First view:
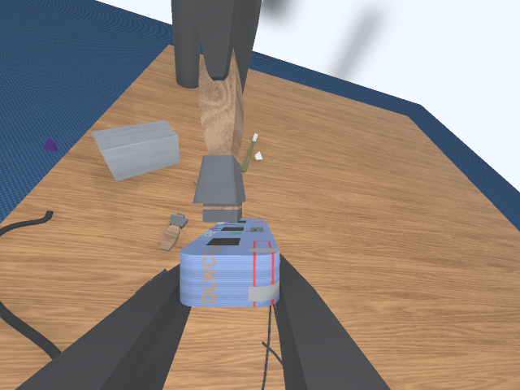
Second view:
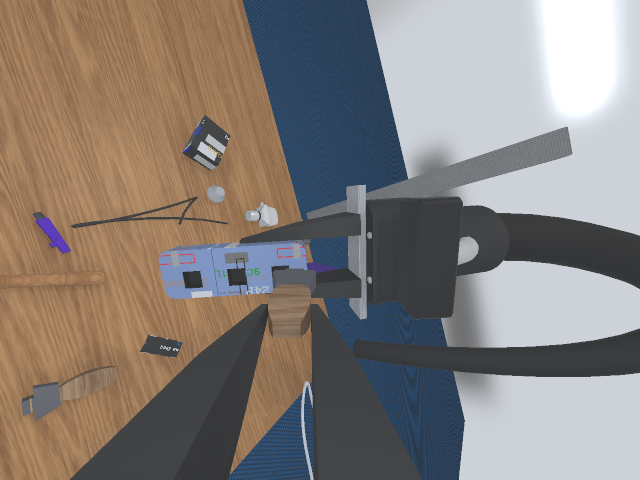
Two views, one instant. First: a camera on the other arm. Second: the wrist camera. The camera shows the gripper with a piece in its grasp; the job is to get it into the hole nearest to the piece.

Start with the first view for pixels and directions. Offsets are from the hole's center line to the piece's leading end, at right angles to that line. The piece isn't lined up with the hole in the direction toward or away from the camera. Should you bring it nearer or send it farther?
Farther

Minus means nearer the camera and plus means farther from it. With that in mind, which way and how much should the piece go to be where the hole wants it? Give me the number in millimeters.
+10.4 mm

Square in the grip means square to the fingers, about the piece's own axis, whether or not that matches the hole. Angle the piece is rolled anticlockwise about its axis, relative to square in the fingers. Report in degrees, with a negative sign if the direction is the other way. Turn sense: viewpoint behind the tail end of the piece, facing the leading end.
0

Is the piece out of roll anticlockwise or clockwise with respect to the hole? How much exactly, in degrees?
4 degrees clockwise

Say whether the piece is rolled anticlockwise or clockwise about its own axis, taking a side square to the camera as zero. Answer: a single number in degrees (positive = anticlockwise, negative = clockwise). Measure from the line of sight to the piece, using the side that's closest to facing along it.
-13
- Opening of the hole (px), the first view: x=224, y=241
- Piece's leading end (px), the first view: x=223, y=220
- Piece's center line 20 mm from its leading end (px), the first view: x=224, y=162
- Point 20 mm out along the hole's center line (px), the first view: x=224, y=191
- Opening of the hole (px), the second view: x=280, y=274
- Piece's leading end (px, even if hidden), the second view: x=295, y=276
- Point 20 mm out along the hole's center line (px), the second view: x=276, y=285
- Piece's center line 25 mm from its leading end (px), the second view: x=292, y=293
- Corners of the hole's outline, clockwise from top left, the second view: x=271, y=266, x=288, y=265, x=290, y=281, x=273, y=282
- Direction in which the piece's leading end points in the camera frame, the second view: [-0.02, -0.22, 0.98]
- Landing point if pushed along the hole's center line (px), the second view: x=295, y=271
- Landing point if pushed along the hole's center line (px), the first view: x=223, y=248
